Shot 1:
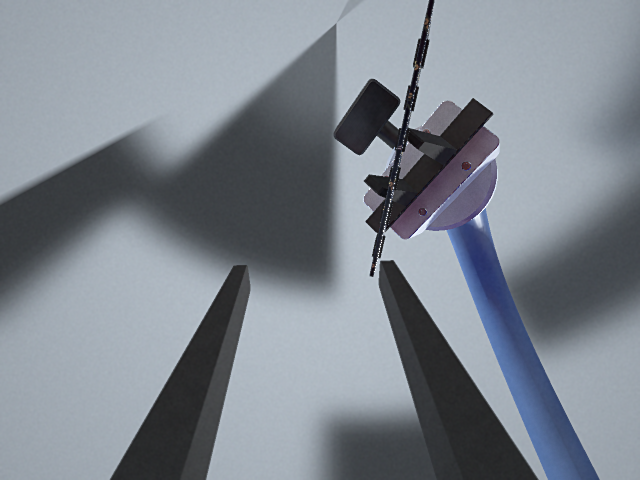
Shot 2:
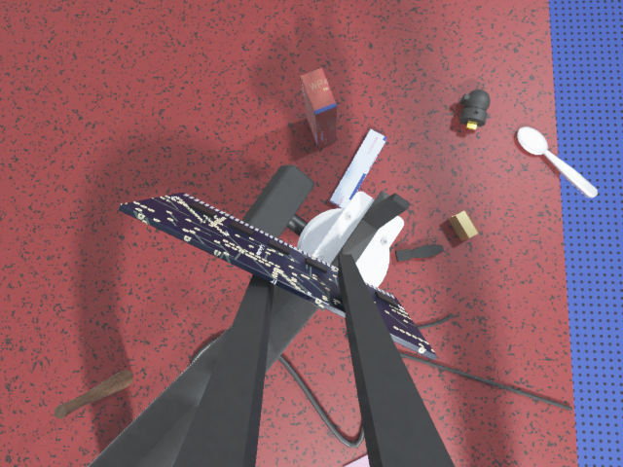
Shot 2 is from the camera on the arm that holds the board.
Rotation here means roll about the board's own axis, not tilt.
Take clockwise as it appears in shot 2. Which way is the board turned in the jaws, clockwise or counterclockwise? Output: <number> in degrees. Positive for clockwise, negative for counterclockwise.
+28.6
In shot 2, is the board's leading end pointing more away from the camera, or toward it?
away
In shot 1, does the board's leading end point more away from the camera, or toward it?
toward
